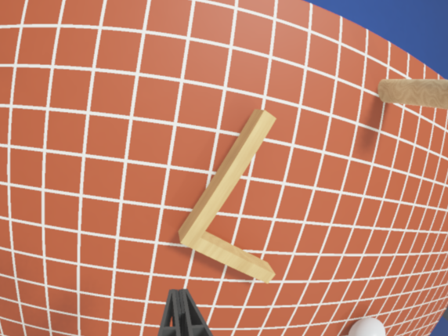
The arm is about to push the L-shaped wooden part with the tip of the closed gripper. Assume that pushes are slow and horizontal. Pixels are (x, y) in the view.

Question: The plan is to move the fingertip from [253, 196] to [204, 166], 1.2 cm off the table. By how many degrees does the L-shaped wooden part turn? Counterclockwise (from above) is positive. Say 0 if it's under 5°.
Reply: 20
